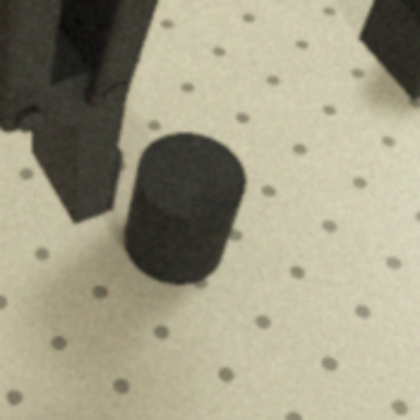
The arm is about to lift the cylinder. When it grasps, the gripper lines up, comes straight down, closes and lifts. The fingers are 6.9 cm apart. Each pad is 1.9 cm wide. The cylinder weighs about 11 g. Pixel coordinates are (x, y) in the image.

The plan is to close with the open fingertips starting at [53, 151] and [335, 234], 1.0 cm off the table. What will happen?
It's held firmly, and lifts cleanly.
